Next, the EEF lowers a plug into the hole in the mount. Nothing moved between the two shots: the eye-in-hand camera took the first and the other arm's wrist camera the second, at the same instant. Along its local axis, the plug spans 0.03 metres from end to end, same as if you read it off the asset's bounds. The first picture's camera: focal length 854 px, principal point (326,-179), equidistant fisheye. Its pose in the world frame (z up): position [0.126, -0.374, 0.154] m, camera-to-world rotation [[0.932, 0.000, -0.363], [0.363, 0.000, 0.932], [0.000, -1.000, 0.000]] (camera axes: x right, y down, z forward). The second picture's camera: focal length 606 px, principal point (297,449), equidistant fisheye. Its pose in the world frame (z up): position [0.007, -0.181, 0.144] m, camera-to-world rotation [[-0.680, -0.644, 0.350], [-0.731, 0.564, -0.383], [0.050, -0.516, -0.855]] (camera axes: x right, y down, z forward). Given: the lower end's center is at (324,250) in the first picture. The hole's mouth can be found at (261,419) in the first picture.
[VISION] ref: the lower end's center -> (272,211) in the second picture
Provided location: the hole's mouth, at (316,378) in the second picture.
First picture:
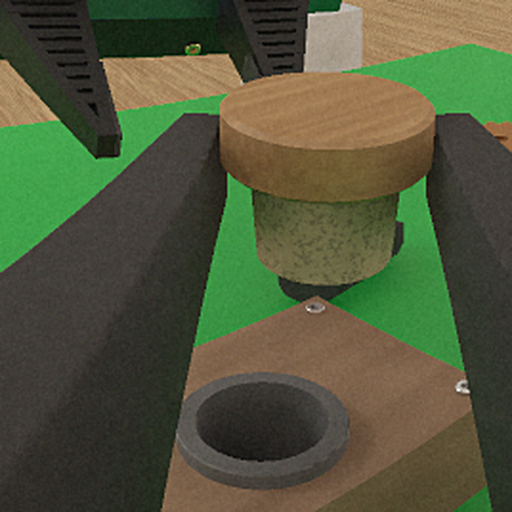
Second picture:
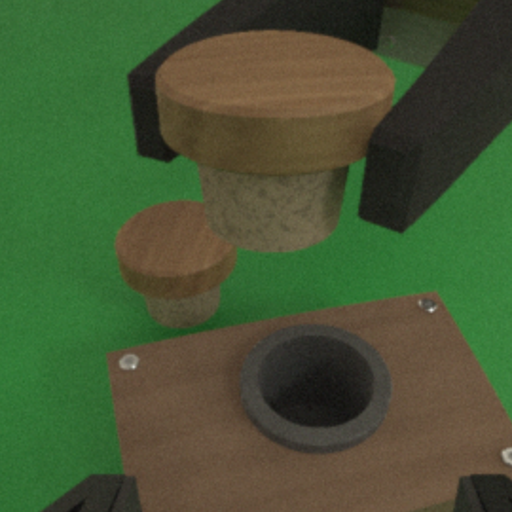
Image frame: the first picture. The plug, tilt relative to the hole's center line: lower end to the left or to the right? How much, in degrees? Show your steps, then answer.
Lower end at (324,250)
20 mm back along its center line: (326,152)
If it were straight, that would be at (324,152)
The difference has a component of 2.2 px to the right
At about 5.73 px/mm, that's 2.2 / 5.73 = 0.4 mm
Its back end leans asin(0.4 / 20) = 1° that way, so its lower end points to the left
Final answer: left, 1°
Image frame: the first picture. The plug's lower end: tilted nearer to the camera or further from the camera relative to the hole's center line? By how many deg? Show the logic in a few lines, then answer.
If it were straight, the plug would be seen about 61° from end-on
It's seen about 60° from end-on
Its back end leans 61 - 60 = 1° nearer to the camera, so its lower end points further from the camera
Final answer: further, 1°
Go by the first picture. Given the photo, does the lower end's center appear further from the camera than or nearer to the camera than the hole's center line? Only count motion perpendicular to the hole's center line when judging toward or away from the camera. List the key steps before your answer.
The first picture: lower end at (324,250), hole at (261,419)
The second picture: lower end at (272,211), hole at (316,378)
Let g be the gap along the axis, d the offset away from the first picture's camera, and s the offset to the right in the first picture
s ≈ 12.5 mm
In the first picture it looks 31.2 mm out along the axis: 0.77 g + 0.64 d - 0.03 s = 31.2
In the second picture it looks 29.7 mm out along the axis: 0.62 g - 0.75 d + 0.22 s = 29.7
Solving: g = 42.0 mm, d = -1.2 mm
Final answer: nearer
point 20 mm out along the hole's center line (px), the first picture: (258,343)
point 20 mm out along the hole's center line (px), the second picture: (324,318)
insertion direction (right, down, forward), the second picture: [-0.05, 0.52, 0.85]
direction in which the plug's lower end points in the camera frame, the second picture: [-0.04, 0.54, 0.84]
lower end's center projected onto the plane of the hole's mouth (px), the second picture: (269,357)
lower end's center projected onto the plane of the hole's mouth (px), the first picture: (324,422)
